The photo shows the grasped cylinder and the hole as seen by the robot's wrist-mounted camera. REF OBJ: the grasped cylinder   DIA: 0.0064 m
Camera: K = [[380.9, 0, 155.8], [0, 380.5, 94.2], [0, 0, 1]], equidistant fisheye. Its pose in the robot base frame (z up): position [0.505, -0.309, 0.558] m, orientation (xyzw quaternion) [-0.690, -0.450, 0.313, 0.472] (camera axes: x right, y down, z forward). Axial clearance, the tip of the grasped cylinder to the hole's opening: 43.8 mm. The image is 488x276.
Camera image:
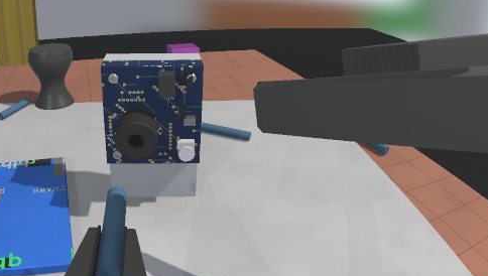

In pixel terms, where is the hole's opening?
(135, 141)

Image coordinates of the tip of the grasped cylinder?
(117, 194)

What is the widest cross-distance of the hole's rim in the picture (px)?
17

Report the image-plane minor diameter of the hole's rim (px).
15

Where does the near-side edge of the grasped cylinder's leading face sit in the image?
(118, 186)

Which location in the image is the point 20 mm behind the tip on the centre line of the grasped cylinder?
(112, 234)

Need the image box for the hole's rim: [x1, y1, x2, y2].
[127, 134, 144, 148]

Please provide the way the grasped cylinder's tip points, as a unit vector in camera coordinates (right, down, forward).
[-0.03, -0.33, 0.95]

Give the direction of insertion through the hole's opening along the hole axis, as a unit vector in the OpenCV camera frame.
[0.00, -0.36, 0.93]

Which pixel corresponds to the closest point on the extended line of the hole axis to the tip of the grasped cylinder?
(129, 203)

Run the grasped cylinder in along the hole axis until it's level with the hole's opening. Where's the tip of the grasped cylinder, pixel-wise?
(126, 134)

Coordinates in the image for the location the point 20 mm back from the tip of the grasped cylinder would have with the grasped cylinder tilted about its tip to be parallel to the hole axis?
(111, 236)

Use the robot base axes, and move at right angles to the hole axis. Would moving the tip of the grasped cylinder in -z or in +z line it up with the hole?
-z

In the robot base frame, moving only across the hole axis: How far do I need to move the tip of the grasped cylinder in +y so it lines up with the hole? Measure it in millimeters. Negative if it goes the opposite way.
4

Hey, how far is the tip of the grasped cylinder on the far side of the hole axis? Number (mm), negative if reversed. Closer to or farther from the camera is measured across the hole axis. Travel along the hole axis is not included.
-3

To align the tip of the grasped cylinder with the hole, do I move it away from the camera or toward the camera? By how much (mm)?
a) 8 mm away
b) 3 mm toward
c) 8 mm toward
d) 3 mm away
d

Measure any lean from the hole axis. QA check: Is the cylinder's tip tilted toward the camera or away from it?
The tip is tilted 2° away from the camera.

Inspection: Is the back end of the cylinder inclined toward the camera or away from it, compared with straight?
The back end is inclined 2° toward the camera.

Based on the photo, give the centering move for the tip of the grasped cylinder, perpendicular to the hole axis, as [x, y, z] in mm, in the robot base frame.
[1.6, 3.6, -3.6]

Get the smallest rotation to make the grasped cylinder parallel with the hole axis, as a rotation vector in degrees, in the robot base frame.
[1, 2, -2]

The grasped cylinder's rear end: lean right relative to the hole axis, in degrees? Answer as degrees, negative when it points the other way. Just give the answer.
1

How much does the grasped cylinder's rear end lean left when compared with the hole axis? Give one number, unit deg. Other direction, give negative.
-1
